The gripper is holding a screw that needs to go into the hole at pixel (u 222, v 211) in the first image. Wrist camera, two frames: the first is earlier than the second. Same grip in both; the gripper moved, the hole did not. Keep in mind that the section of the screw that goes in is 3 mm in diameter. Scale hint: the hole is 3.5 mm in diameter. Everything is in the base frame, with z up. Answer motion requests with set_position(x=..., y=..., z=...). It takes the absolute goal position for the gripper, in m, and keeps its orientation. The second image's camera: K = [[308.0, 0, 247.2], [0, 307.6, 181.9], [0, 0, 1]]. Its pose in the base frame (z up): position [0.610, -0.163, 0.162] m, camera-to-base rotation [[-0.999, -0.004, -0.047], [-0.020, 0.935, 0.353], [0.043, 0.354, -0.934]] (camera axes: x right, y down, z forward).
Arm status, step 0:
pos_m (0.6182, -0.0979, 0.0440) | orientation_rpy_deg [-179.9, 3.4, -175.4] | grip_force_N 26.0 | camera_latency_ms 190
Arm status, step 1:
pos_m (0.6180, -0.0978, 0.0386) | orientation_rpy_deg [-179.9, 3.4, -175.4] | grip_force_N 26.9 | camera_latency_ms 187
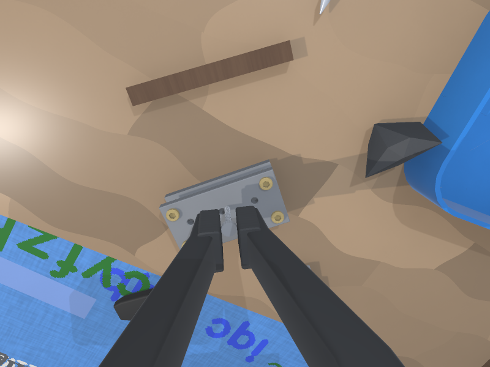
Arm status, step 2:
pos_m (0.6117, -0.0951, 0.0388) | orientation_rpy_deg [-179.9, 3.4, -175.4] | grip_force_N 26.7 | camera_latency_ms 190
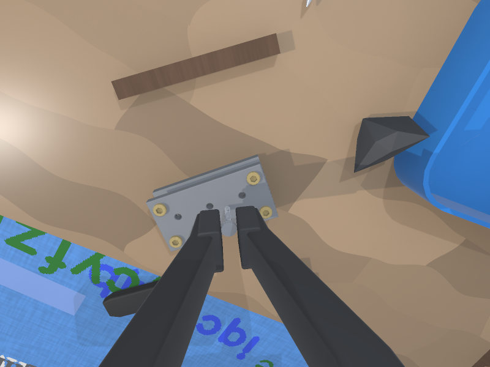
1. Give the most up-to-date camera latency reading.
190 ms

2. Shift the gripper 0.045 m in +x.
set_position(x=0.6567, y=-0.0951, z=0.0388)

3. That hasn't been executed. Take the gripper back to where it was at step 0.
set_position(x=0.6182, y=-0.0979, z=0.0440)
